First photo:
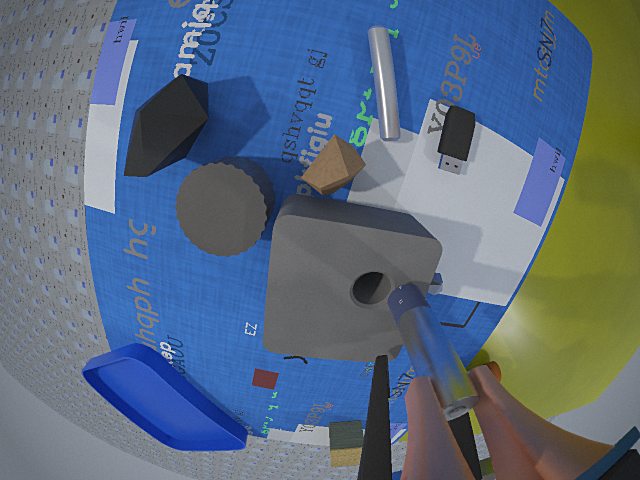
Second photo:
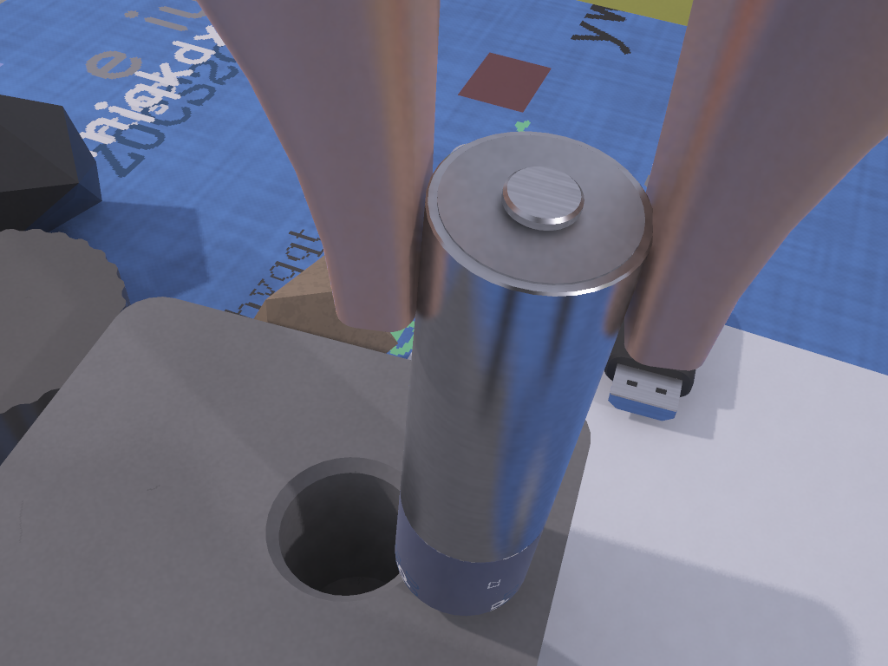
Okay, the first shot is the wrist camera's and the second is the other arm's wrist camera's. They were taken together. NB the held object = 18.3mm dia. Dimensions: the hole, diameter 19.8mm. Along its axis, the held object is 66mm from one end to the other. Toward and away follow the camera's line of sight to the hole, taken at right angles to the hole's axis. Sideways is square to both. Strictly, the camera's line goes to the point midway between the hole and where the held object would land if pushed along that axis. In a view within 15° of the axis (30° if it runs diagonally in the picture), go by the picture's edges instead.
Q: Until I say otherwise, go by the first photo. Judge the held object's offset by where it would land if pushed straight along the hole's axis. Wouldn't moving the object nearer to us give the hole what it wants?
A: Yes
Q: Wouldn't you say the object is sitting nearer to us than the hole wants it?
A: No
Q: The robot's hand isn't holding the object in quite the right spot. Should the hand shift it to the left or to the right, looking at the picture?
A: It should shift it to the left.
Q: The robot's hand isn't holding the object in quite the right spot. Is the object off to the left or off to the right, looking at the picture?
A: It's off to the right.
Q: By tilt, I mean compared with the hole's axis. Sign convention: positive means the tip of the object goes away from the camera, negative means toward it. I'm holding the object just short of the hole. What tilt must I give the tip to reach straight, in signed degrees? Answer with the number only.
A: 5
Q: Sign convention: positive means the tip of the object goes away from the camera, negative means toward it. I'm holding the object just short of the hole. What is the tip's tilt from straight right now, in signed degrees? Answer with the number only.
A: -5
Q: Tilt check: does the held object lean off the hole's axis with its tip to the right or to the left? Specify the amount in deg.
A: 1° left
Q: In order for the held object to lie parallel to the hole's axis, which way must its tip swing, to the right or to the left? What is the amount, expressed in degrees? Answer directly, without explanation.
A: 1° right
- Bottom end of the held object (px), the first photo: [404, 297]
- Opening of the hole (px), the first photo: [372, 290]
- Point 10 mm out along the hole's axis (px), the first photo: [376, 302]
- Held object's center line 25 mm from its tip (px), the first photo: [421, 333]
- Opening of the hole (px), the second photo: [348, 525]
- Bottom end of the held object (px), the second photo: [462, 550]
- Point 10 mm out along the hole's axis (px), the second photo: [345, 486]
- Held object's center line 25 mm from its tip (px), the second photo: [483, 458]
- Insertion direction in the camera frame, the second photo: [-0.04, 0.67, 0.74]
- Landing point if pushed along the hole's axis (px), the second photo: [461, 561]
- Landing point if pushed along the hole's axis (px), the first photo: [402, 294]
